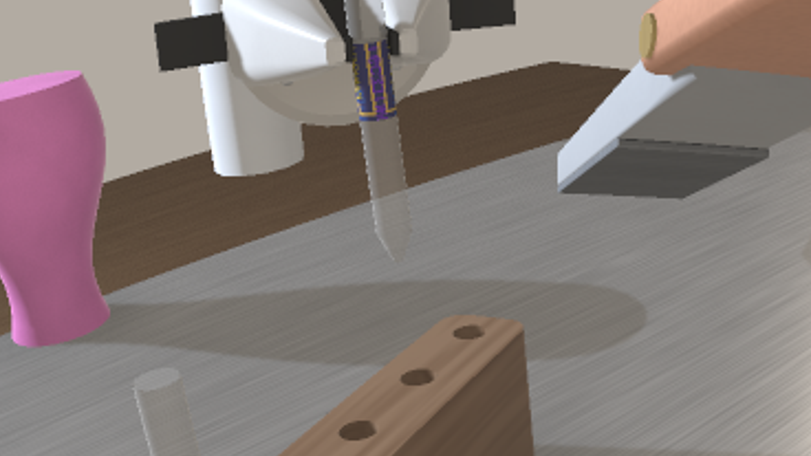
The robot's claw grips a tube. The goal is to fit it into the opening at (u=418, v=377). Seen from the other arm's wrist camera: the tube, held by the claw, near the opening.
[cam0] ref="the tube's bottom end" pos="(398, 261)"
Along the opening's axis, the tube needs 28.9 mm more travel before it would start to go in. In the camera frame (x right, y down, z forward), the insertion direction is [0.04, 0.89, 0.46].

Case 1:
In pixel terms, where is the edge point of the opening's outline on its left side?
(399, 379)
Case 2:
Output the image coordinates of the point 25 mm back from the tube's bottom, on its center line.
(385, 169)
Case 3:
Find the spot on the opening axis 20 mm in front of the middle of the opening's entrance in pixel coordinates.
(409, 307)
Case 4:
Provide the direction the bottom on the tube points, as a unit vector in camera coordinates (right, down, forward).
[0.07, 0.88, 0.46]
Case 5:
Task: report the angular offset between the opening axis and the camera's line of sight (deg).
64
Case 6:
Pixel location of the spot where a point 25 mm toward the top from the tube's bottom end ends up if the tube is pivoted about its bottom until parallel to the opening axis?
(387, 169)
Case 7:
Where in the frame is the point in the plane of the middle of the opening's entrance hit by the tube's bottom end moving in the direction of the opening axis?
(411, 360)
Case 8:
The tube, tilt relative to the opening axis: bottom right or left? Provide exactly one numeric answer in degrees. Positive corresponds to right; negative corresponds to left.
1
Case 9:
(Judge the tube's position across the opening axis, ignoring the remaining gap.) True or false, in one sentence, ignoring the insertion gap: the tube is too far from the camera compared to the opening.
True, it is too far from the camera.
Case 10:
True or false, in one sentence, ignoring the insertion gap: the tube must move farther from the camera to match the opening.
False, it must not move farther from the camera.
